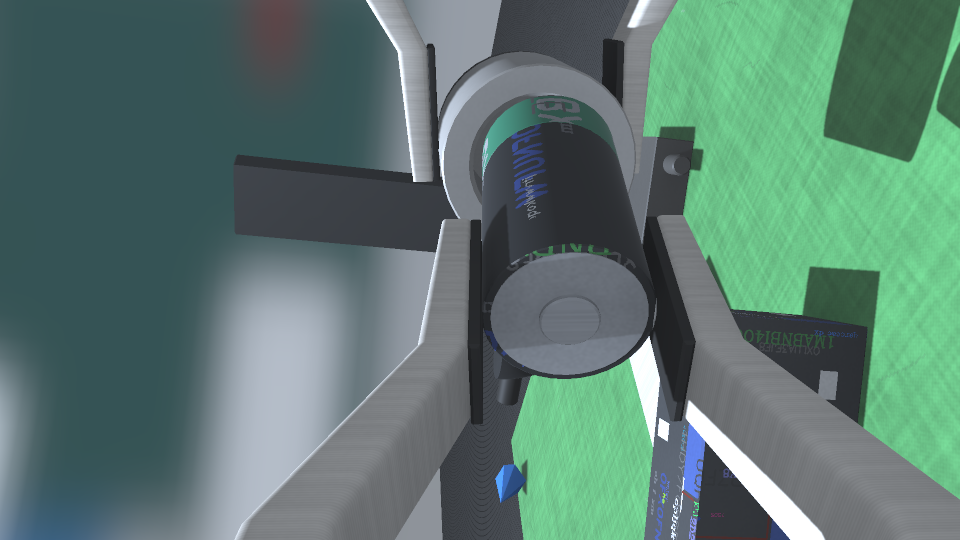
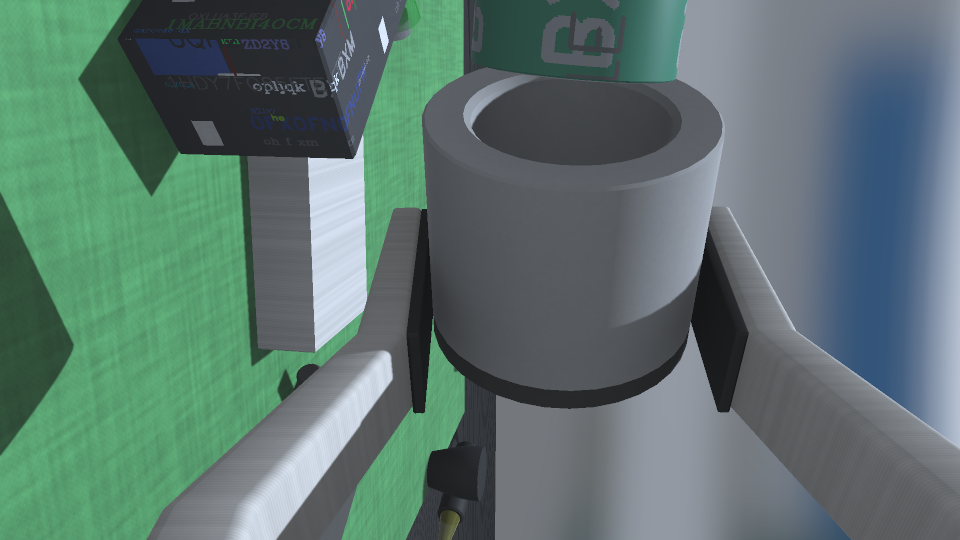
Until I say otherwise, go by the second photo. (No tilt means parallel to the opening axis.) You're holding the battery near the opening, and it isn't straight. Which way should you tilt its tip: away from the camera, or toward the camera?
away
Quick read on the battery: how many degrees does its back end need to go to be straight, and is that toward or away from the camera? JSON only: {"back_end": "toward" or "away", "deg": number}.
{"back_end": "toward", "deg": 17.7}
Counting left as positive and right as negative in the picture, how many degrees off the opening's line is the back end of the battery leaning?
-3.0°
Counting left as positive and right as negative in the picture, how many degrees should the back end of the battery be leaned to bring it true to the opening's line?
3.0°
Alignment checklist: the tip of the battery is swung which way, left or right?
left
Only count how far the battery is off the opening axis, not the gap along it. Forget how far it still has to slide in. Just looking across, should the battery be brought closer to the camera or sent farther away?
farther away
